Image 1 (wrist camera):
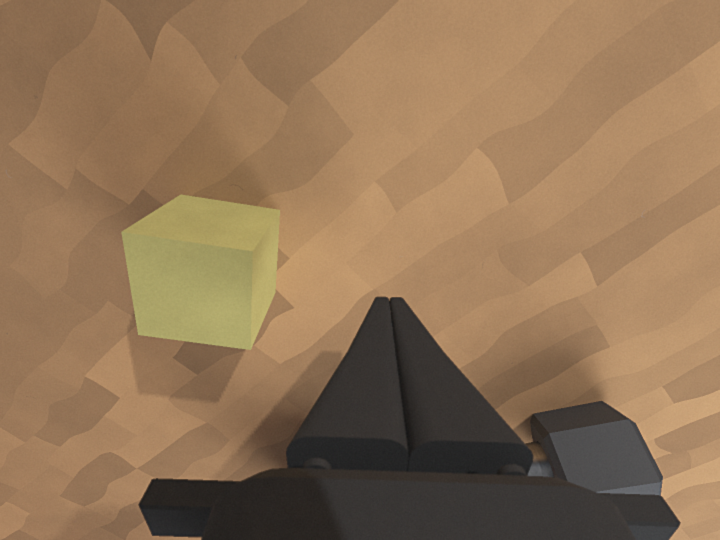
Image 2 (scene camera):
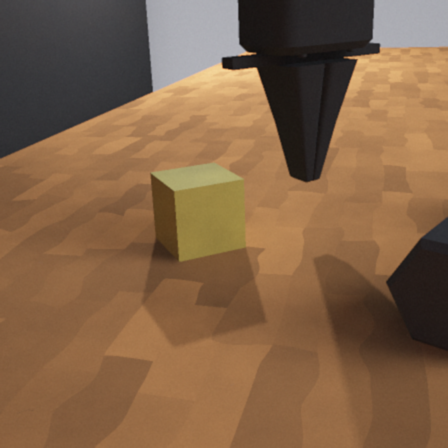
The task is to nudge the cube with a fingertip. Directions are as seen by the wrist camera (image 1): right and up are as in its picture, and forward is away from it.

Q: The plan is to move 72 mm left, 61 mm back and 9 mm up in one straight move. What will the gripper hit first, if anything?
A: Nothing

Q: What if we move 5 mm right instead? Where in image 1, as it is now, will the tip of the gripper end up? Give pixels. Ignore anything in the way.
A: (401, 313)
